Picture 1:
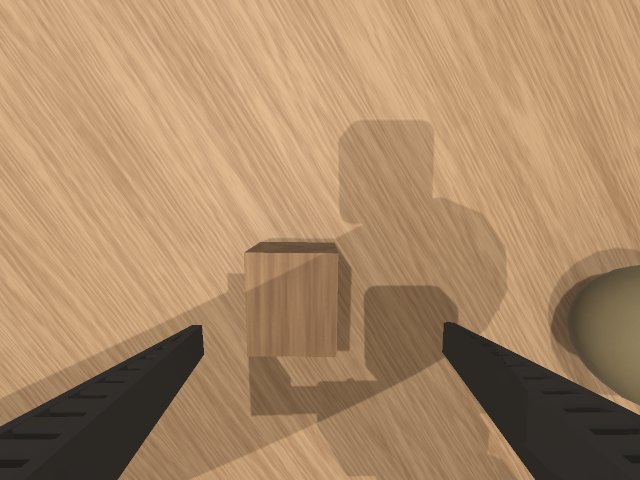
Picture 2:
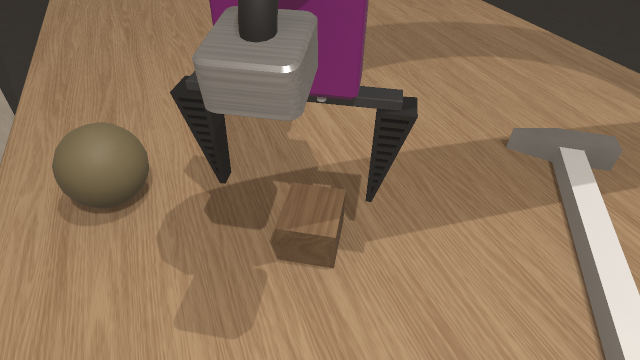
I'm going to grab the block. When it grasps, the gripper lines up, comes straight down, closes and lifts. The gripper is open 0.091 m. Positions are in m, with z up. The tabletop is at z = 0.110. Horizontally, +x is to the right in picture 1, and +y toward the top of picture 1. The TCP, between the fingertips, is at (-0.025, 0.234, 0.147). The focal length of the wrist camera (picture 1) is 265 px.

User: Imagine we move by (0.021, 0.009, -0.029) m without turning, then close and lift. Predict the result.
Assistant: A finger hits the block on the way in.

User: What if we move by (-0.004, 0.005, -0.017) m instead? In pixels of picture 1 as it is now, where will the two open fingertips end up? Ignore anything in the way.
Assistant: (211, 308) and (418, 306)
